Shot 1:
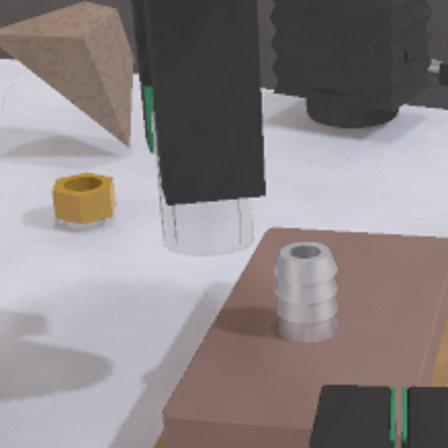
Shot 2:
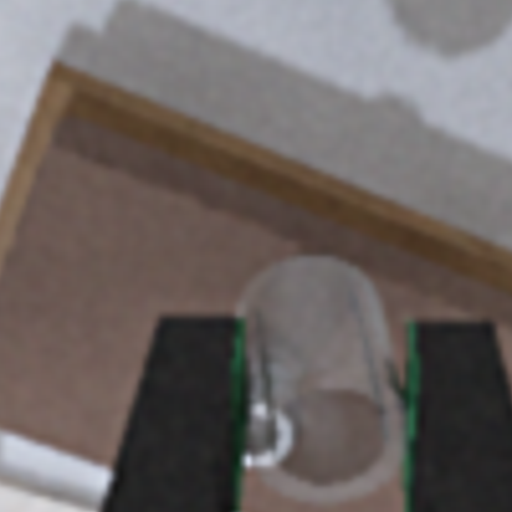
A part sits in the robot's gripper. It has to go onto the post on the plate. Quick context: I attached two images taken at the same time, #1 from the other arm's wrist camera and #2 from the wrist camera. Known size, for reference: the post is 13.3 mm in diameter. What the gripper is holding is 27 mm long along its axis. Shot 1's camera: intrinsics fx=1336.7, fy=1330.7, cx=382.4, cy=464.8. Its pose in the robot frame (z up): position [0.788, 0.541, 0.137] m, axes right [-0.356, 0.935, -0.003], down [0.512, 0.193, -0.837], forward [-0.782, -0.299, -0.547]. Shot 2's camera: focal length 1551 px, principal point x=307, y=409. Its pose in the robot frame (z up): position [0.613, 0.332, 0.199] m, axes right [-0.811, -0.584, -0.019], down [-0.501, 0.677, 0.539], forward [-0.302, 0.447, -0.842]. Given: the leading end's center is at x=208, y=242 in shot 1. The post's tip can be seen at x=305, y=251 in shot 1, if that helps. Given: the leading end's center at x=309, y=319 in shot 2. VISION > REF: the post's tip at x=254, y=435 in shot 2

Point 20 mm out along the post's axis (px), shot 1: x=301, y=160
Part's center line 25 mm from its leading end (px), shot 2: x=328, y=427
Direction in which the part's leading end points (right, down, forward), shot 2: [-0.09, -0.55, 0.83]
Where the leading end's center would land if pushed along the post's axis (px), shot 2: x=309, y=315
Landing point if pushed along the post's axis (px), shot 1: x=209, y=247

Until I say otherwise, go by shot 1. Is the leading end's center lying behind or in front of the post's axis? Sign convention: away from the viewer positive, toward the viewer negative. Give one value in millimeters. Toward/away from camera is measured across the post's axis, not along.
+4.4

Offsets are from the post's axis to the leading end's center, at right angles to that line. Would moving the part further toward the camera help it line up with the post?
Yes

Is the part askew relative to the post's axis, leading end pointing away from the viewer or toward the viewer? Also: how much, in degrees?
Toward, 6°

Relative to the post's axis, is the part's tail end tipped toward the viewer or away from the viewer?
Away

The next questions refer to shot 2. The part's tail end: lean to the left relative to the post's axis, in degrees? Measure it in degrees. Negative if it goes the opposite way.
-6

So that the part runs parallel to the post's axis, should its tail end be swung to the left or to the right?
Left
